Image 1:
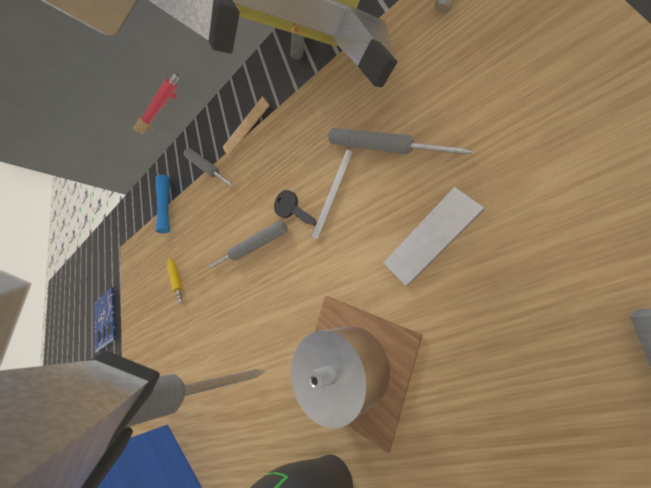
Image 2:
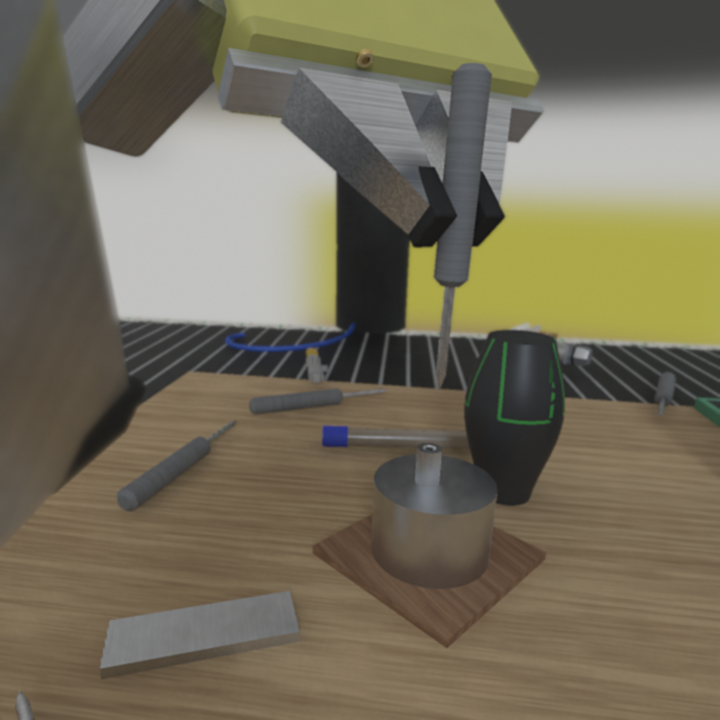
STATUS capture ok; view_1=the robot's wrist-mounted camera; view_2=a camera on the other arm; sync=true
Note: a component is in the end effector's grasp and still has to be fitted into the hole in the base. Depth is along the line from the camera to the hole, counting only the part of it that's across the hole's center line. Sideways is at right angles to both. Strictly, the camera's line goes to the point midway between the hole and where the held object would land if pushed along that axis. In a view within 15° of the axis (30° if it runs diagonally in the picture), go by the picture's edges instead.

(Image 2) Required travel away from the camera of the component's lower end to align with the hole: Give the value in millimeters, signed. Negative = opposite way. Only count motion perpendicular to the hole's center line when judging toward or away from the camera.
9.2
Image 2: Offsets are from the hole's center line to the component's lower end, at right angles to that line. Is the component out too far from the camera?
No
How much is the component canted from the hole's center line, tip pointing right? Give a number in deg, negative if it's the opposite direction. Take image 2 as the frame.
-1
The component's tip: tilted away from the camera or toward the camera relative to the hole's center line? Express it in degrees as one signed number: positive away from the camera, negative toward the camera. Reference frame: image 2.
2
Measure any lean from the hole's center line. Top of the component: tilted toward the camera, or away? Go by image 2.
Toward
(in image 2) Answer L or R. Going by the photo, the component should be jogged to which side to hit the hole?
L
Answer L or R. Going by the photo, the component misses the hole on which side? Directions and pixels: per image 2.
R
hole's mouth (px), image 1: (313, 381)
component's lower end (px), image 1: (265, 371)
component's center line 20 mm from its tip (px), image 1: (217, 382)
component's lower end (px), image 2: (439, 388)
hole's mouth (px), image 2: (429, 447)
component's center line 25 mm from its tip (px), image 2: (447, 308)
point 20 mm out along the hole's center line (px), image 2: (433, 391)
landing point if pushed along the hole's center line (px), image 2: (433, 460)
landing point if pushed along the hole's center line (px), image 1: (305, 359)
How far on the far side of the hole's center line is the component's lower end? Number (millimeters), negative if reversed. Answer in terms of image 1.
1.0
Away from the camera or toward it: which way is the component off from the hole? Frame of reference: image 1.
away
